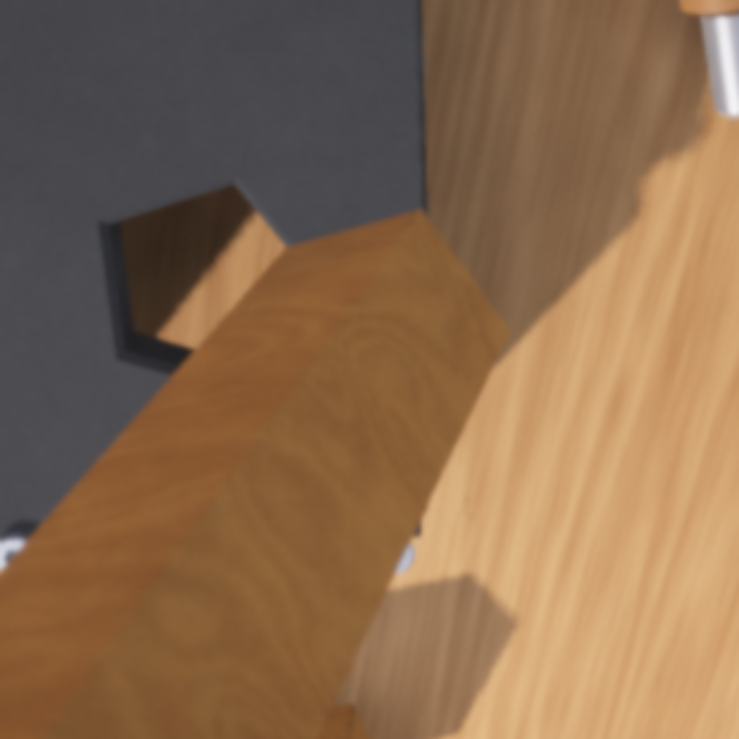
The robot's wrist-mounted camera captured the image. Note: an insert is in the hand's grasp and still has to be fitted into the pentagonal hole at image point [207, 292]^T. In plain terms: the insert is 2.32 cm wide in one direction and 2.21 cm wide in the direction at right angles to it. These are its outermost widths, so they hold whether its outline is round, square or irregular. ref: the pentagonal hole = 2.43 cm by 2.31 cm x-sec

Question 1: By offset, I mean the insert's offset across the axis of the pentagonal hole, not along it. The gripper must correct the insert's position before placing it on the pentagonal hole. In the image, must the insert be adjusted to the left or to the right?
To the left

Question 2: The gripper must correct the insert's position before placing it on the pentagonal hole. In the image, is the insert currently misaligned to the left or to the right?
To the right

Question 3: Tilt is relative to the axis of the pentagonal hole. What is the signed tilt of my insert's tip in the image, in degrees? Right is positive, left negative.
11°

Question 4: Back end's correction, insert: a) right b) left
a

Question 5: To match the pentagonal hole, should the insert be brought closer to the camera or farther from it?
Farther
